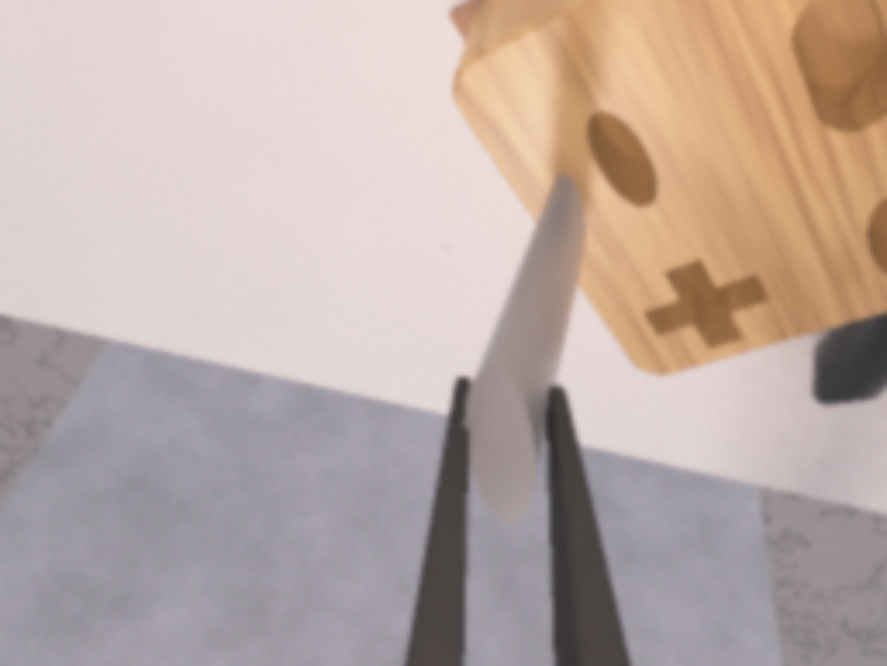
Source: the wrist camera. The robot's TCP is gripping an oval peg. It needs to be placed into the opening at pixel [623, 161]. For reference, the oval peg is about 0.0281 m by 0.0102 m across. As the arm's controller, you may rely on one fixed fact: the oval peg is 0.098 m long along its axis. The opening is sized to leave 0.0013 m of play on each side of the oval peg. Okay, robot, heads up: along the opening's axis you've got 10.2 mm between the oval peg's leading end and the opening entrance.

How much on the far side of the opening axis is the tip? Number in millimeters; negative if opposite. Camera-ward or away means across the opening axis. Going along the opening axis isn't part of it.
13.6
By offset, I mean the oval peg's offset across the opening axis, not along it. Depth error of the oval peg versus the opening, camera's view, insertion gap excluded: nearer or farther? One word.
farther
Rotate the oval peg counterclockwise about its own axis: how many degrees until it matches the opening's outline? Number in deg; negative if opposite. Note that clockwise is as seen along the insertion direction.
23
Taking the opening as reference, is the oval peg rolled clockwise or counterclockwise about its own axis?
clockwise
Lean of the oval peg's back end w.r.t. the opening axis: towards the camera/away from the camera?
towards
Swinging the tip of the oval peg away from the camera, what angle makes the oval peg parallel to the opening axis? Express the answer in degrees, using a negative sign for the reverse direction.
-18
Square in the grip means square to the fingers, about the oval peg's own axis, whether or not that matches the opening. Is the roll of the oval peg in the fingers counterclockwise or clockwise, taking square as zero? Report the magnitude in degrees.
counterclockwise, 14 deg
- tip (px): (566, 227)
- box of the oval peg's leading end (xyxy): [546, 174, 586, 276]
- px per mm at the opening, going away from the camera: 3.4
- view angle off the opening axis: 33 deg
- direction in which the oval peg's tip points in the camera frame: [0.16, -0.46, 0.87]
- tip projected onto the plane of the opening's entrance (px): (568, 203)
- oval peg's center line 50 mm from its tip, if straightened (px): (551, 370)
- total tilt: 18 deg
